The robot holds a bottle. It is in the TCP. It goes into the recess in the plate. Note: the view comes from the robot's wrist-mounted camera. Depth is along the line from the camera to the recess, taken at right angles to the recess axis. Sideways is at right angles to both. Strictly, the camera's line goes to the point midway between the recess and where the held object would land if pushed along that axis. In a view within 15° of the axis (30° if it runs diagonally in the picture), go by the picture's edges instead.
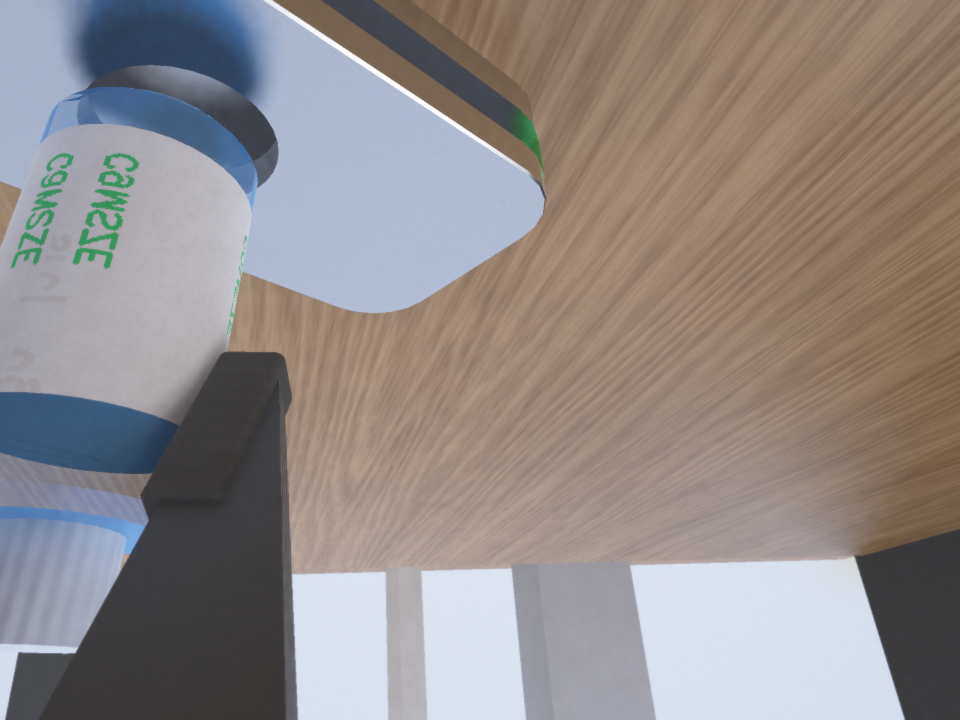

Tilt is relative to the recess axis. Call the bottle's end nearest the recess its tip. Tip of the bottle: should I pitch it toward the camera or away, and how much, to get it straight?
Away, 2.3°
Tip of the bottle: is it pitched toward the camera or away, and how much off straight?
Toward, 2.3°
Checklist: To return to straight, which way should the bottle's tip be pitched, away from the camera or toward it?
The tip should be pitched 2.3° away from the camera.
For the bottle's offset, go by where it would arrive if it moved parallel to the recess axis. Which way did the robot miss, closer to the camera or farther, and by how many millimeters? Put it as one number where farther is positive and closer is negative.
-5.0 mm
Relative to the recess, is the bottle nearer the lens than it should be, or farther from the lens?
Nearer
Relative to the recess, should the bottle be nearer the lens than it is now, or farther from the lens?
Farther
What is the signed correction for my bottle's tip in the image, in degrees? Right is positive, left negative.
-4.2°
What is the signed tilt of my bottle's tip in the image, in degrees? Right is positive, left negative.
4.2°
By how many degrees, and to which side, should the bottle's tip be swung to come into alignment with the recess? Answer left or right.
4.2 degrees, left
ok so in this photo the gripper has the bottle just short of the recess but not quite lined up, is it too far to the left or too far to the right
too far to the left
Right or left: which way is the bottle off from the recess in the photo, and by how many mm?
Left, 2.8 mm
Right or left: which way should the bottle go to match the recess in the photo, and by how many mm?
Right, 2.8 mm
